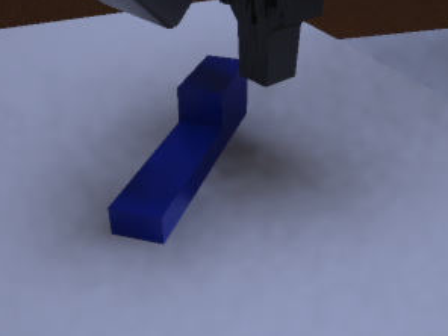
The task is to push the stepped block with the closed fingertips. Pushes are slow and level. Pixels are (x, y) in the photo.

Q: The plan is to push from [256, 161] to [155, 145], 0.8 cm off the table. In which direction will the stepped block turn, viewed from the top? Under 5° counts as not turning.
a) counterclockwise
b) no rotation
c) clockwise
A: c
